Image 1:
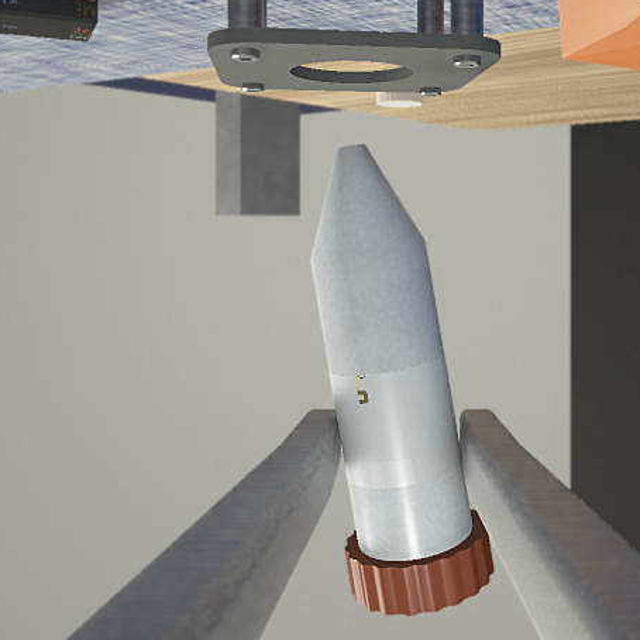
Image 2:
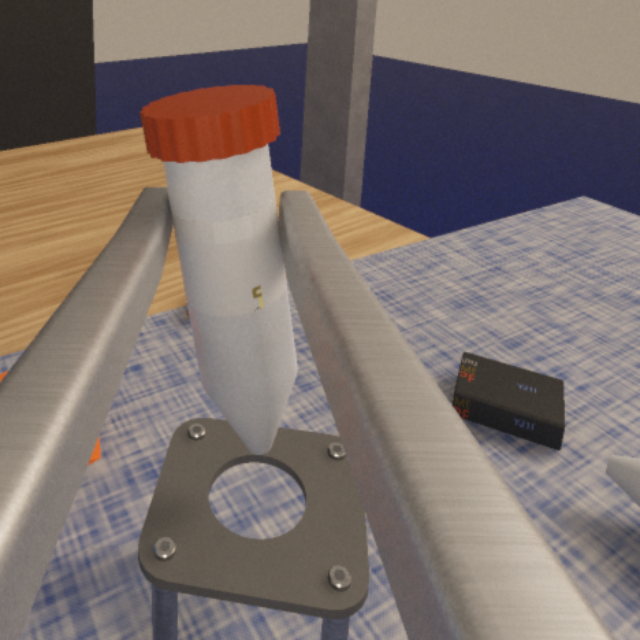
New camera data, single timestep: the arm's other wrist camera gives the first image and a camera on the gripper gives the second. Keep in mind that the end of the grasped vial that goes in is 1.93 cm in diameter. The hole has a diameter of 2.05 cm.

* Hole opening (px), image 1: [351, 73]
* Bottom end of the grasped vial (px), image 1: [350, 146]
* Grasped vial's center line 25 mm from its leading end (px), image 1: [375, 295]
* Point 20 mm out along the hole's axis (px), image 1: [351, 194]
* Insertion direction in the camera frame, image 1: [0.00, -1.00, 0.00]
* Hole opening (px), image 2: [257, 493]
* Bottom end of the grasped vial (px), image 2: [260, 445]
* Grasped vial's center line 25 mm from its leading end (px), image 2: [243, 337]
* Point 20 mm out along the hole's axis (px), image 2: [260, 412]
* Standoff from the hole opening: 12.2 mm
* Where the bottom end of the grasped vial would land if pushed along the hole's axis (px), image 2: [258, 494]
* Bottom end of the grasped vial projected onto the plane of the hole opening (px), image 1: [350, 72]
